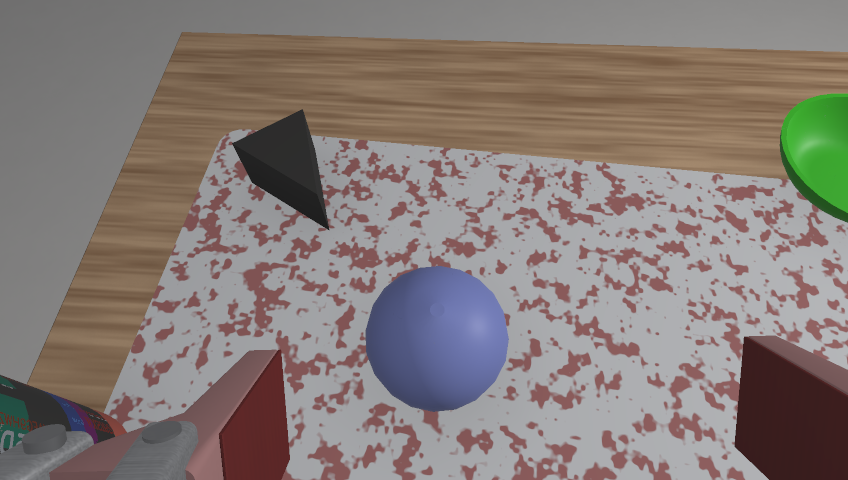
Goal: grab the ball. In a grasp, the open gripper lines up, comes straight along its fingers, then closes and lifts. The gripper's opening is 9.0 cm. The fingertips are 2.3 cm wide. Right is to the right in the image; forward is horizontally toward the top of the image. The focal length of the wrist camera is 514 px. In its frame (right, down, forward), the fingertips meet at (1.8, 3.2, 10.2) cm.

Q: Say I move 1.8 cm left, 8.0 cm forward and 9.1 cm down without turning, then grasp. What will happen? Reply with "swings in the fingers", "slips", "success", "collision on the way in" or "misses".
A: slips
